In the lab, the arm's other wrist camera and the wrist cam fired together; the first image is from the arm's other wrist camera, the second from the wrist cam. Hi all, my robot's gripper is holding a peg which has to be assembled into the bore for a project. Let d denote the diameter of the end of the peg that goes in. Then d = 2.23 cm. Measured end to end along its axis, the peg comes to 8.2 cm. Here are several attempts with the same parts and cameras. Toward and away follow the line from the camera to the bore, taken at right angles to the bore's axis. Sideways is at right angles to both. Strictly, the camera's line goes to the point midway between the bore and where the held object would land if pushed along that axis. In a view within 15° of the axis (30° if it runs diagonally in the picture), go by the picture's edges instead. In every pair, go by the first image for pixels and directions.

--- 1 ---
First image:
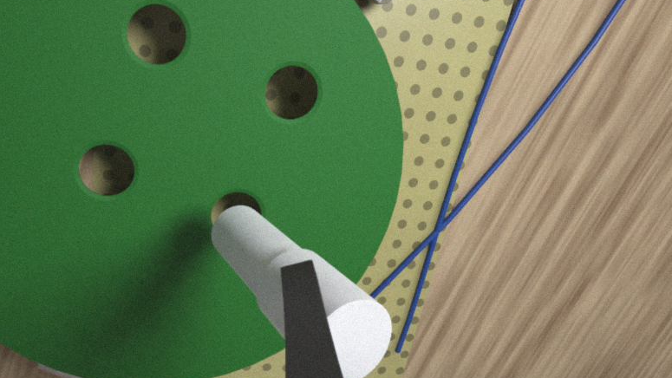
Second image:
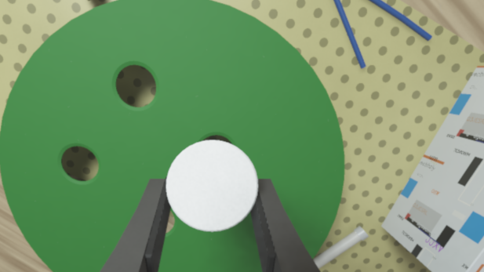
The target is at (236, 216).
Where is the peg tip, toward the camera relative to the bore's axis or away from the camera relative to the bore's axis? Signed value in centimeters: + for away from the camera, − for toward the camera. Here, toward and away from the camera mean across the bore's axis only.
-0.72

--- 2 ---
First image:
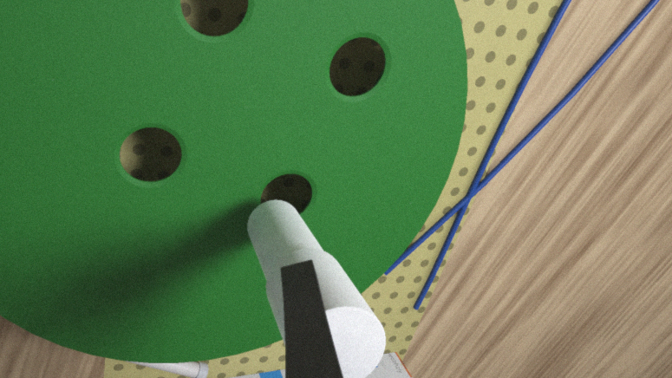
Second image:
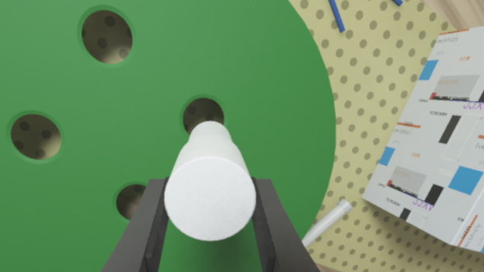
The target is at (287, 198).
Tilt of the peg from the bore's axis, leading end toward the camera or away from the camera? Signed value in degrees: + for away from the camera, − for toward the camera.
11

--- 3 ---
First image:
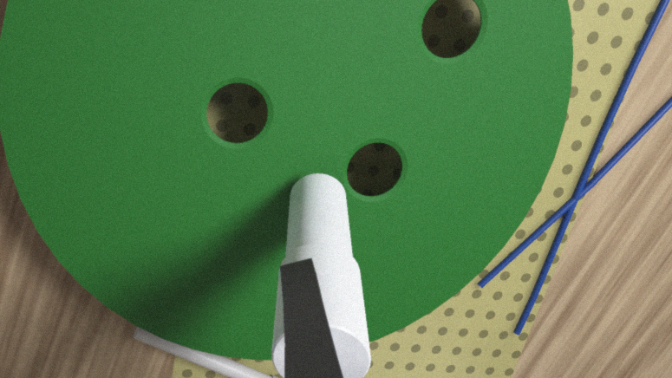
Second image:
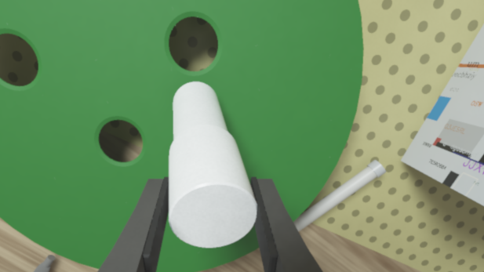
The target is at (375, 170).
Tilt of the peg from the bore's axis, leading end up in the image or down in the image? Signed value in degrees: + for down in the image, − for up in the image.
-9
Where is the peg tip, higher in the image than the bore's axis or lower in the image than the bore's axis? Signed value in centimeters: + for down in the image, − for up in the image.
0.85

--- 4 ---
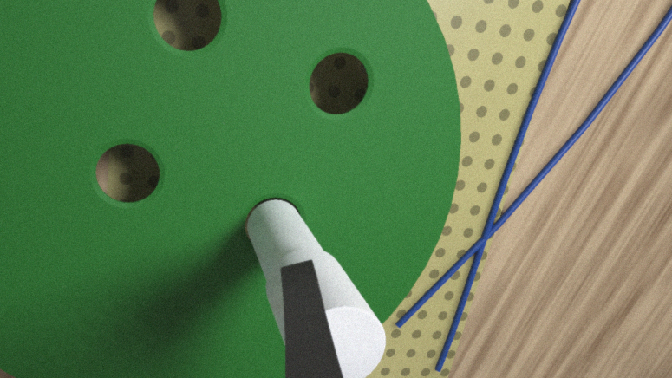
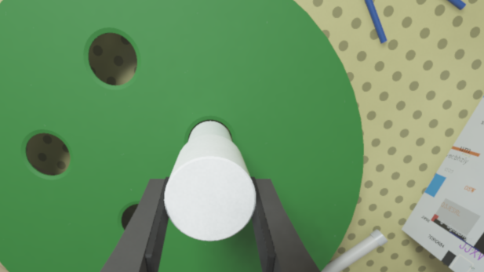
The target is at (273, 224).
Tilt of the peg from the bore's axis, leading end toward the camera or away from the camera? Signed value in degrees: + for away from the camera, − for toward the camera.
0
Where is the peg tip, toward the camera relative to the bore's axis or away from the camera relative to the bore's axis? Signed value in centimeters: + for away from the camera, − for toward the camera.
0.00

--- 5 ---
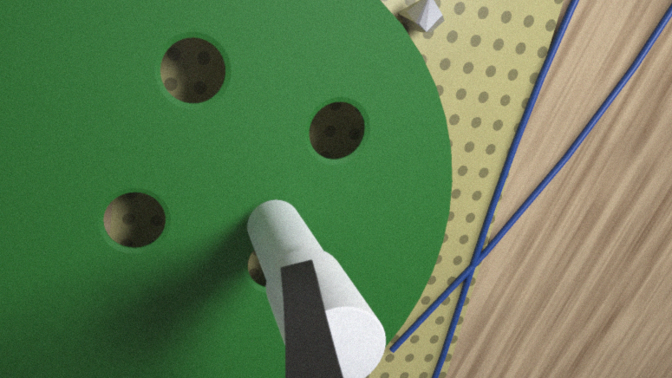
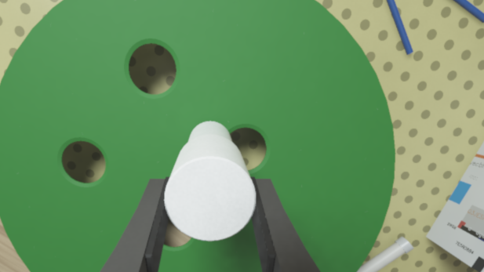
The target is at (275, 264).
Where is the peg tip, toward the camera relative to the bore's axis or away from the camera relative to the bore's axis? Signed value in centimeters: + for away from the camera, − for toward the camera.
-1.75
